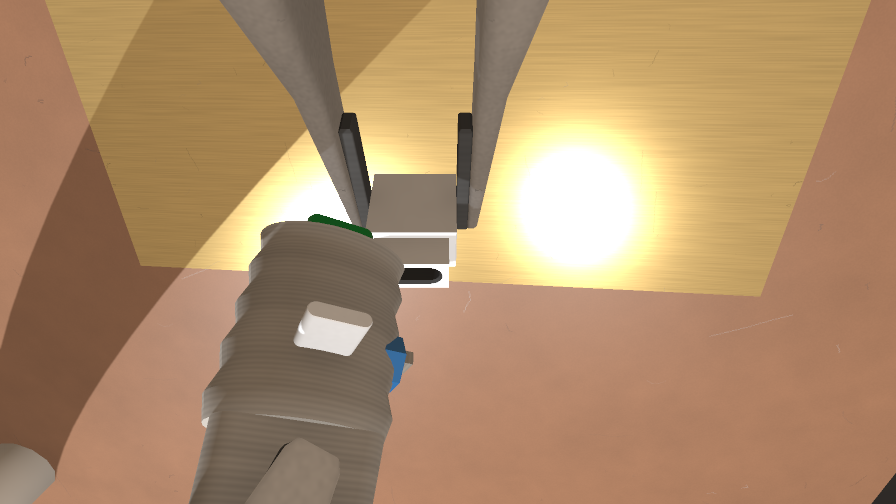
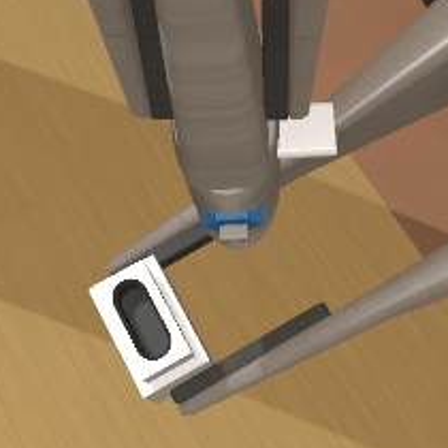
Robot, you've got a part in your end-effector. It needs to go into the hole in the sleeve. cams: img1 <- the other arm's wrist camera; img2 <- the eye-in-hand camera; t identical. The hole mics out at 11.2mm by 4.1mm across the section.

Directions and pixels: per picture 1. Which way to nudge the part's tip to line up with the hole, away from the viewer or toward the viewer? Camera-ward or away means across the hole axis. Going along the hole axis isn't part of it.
away
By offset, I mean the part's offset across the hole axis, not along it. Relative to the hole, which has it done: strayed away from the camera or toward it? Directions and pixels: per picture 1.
toward
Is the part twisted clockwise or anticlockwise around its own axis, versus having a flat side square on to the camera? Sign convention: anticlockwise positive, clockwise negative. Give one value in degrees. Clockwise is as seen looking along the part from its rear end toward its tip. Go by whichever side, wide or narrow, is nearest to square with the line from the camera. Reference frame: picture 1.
-8
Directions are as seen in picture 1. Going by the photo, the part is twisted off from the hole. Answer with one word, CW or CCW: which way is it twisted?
CW
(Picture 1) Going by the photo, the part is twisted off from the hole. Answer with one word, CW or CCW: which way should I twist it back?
CCW
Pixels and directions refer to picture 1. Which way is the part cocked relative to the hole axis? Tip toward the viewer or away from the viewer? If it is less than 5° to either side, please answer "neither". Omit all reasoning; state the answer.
neither
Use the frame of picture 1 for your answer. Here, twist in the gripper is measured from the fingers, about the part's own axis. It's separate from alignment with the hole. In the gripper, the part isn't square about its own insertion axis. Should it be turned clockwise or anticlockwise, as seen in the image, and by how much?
clockwise, 4°
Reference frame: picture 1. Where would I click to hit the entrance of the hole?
(410, 276)
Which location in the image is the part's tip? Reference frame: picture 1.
(341, 226)
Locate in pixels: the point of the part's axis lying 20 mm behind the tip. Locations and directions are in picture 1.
(316, 348)
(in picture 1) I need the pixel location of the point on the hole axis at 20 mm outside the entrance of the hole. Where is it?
(404, 373)
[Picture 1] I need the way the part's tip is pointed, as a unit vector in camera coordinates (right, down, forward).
[0.00, -0.78, 0.63]
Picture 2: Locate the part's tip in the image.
(237, 185)
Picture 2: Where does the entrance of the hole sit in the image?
(141, 319)
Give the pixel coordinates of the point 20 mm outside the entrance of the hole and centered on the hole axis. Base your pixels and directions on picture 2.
(116, 297)
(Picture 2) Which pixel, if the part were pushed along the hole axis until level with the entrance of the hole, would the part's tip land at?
(239, 196)
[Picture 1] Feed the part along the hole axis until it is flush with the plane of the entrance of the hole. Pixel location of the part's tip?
(347, 199)
